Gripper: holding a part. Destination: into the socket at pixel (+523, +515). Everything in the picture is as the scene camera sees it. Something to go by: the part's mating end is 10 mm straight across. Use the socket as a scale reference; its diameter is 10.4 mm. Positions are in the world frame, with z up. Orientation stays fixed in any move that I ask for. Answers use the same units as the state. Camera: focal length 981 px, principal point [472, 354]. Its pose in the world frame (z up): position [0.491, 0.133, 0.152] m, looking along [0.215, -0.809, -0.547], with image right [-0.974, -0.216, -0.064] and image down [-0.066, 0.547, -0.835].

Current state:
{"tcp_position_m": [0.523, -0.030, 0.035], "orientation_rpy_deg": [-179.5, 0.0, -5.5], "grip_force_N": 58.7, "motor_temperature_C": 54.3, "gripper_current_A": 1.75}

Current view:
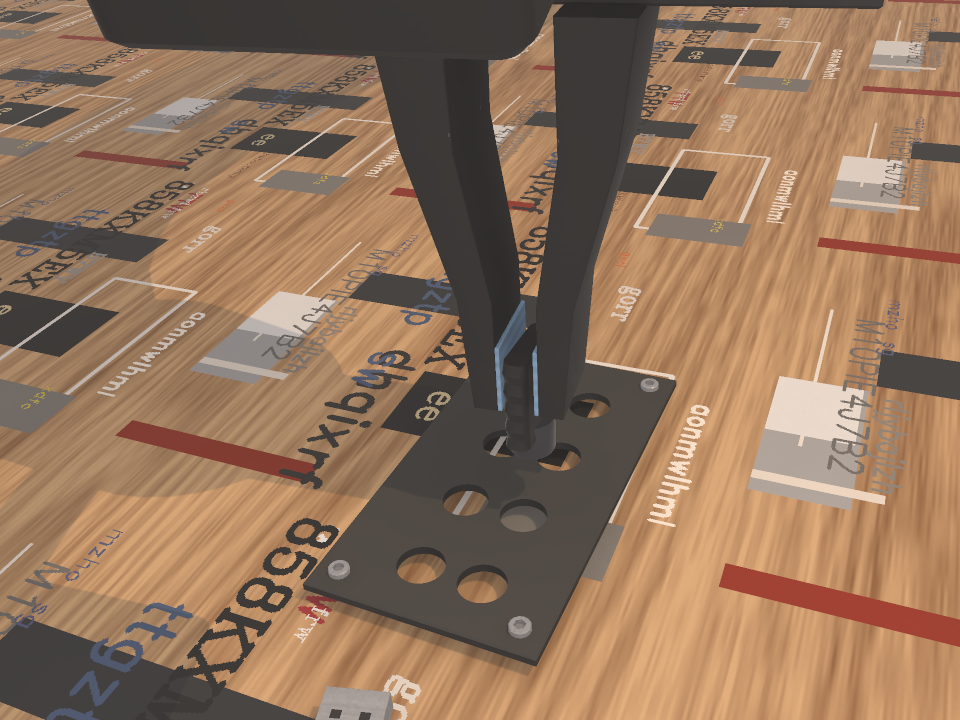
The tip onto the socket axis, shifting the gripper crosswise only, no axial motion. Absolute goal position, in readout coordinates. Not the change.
[0.524, -0.023, 0.035]
